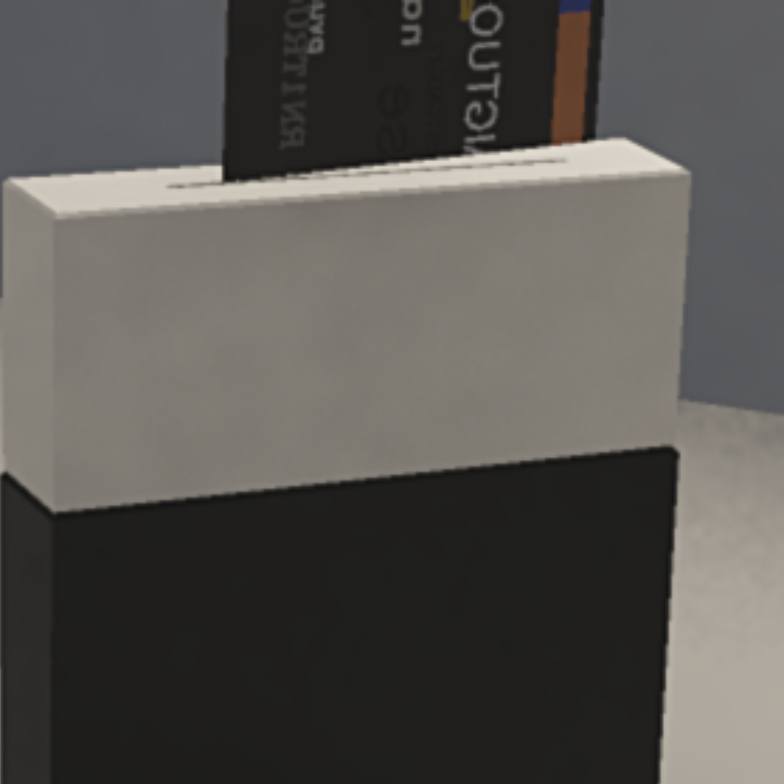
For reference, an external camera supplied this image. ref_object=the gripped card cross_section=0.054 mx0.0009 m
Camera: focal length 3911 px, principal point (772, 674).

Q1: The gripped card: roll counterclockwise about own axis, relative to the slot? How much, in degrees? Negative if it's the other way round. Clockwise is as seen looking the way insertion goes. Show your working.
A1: Across its tip, its midline runs from (233, 181) to (584, 142)
Matched to the slot, that would run from (215, 172) to (604, 151)
So it's rolled about 10° counterclockwise
=> 10
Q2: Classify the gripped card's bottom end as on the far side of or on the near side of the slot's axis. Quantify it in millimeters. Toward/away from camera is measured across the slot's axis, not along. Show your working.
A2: Tip at (415, 161), slot at (371, 172)
Gap along the axis ≈ 7.0 mm
Pushed straight in, it lands at (413, 217)
Its miss has a component of 43.1 px to the near side
Scale that way ≈ 2.01 px/mm
Offset = 43.1 / 2.01 = 21.4 mm
=> 21.4 mm to the near side
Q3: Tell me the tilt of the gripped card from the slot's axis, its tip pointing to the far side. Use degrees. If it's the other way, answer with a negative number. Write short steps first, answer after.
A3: If it were straight, the gripped card would be seen about 76° from end-on
It's seen about 76° from end-on
Its top leans 76 - 76 = 0°
=> 0
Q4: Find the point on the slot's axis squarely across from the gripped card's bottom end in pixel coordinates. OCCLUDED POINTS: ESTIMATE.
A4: (373, 118)
